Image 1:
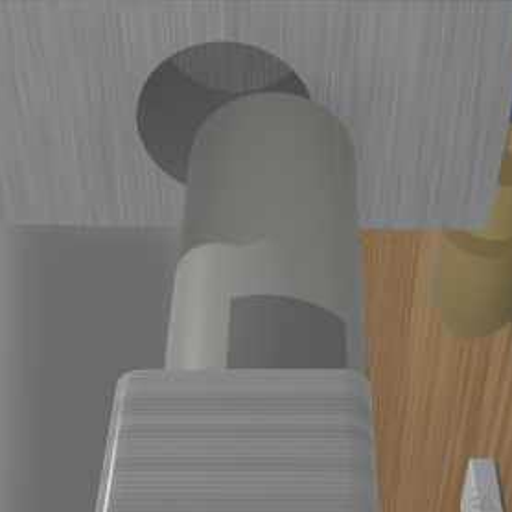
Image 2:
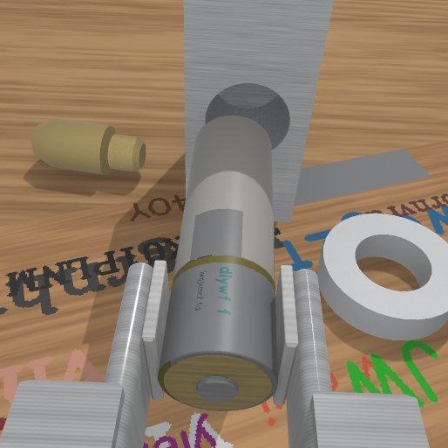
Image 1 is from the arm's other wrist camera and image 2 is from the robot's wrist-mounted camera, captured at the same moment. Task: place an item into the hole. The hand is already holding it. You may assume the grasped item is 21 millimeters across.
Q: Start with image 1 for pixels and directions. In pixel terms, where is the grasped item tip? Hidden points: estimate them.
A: x=273, y=162

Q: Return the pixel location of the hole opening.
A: x=225, y=123

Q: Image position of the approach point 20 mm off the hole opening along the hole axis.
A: x=216, y=221

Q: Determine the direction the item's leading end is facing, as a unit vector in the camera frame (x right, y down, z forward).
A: [0.03, -0.73, 0.69]

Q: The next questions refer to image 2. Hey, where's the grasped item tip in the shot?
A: x=232, y=148

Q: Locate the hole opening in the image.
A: x=247, y=122

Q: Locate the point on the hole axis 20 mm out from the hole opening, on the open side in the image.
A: x=246, y=168

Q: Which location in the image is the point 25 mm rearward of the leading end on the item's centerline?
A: x=228, y=210

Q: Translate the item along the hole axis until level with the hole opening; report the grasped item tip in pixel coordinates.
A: x=233, y=140

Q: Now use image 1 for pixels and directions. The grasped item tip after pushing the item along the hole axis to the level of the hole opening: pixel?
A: x=273, y=146

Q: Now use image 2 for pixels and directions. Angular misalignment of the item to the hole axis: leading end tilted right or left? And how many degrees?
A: Right, 1°

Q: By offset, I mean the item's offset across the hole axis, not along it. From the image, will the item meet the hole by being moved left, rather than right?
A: No

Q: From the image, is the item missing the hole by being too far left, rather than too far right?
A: Yes

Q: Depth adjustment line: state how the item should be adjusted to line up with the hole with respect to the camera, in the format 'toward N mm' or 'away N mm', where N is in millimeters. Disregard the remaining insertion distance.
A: toward 6.0 mm

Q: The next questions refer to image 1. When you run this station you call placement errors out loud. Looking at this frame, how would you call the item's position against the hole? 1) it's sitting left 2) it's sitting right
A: 2

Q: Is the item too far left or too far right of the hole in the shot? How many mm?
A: Right, 6.3 mm
